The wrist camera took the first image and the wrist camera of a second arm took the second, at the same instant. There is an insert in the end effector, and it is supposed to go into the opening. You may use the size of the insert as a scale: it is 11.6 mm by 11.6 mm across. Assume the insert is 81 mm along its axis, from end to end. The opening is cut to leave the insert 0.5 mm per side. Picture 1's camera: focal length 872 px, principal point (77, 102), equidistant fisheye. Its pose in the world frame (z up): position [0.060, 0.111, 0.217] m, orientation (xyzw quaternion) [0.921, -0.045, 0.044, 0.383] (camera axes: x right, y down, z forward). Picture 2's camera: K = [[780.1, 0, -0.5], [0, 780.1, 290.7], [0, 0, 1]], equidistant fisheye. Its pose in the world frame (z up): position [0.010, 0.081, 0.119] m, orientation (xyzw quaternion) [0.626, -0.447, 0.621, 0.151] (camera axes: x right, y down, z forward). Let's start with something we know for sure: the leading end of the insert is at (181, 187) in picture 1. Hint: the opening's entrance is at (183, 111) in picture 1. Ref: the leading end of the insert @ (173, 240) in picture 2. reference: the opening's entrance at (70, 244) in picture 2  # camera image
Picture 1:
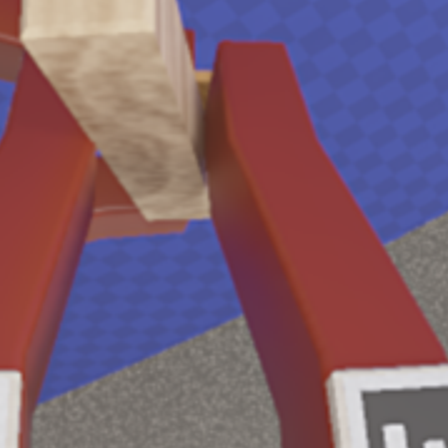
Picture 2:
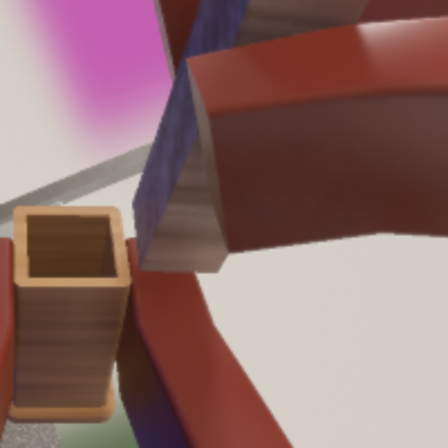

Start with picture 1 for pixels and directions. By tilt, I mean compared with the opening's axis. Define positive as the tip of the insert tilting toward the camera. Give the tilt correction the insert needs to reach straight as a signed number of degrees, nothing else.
7

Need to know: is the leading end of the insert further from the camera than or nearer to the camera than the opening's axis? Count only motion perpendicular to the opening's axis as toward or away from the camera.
nearer

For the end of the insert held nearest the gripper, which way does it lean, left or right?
left
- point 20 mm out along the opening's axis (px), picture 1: (197, 64)
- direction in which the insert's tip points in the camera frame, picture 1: [0.21, 0.33, 0.92]
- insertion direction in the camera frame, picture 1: [0.00, 0.38, 0.92]
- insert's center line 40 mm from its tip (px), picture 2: (262, 39)
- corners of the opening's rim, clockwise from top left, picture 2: (26, 214), (108, 214), (117, 276), (28, 276)
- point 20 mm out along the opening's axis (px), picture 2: (80, 135)
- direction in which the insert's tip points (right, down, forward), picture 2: [-0.06, 0.48, 0.88]
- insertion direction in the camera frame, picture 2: [0.00, 0.65, 0.76]
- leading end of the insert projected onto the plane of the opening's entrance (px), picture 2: (171, 247)
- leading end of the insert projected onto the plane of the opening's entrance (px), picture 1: (180, 189)
